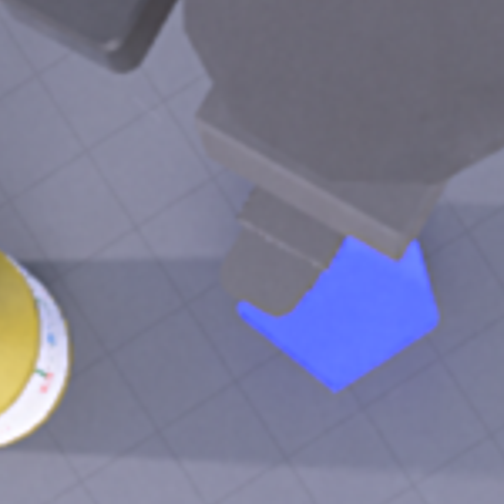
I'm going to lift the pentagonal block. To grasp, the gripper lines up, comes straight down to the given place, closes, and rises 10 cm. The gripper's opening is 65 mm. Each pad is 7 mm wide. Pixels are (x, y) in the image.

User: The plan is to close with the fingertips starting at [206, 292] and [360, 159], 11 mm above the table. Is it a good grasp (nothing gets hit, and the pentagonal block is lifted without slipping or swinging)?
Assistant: No
